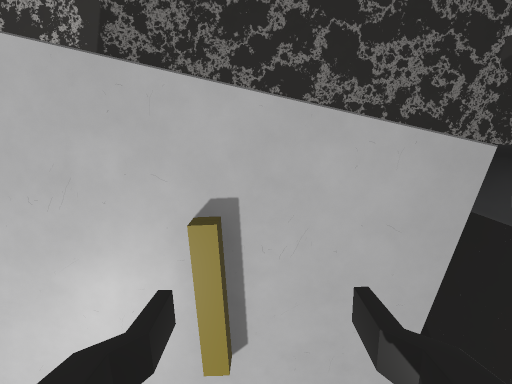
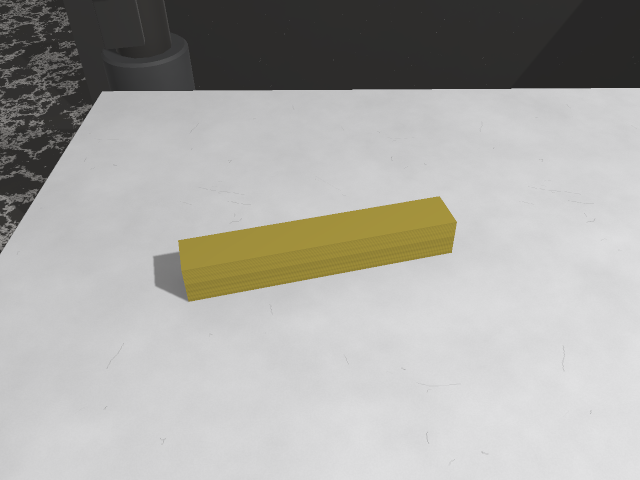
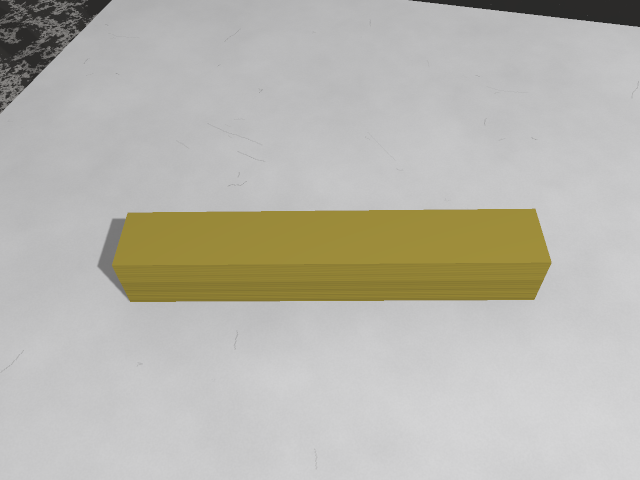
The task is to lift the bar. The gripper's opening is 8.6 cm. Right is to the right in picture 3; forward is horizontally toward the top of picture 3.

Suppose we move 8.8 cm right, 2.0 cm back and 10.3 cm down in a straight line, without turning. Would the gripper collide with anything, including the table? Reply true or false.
false
